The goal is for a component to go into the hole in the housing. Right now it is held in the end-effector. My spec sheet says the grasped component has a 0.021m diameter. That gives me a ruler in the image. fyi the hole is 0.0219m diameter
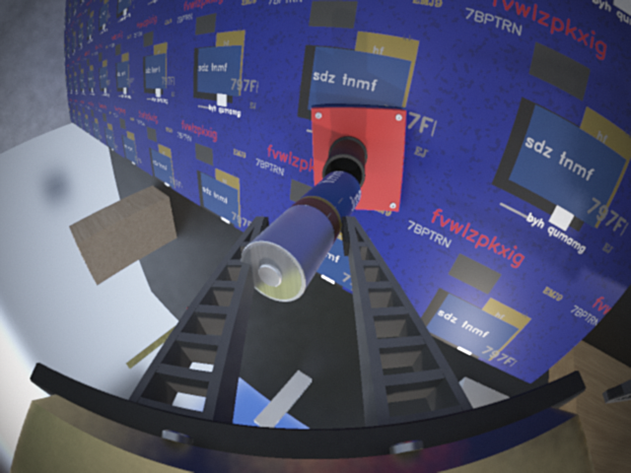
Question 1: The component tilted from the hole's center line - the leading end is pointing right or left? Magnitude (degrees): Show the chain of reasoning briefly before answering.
Leading end at (340, 191)
50 mm back along its center line: (299, 240)
If it were straight, that would be at (328, 245)
The difference has a component of 29.9 px left
At about 2.98 px/mm, that's 29.9 / 2.98 = 10.0 mm
Its rear end leans asin(10.0 / 50) = 12° that way, so its leading end points right
Final answer: 12 degrees right
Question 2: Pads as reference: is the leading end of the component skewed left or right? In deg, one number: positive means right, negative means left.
+21
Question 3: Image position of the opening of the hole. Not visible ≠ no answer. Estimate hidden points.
(343, 175)
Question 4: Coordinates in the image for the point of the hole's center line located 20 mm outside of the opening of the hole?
(340, 187)
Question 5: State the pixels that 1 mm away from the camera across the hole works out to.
1.6
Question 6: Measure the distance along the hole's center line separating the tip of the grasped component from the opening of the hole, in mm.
25.1
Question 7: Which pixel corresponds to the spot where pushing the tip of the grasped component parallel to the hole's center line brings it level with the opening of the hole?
(344, 176)
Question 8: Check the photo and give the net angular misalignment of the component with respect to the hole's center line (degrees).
12
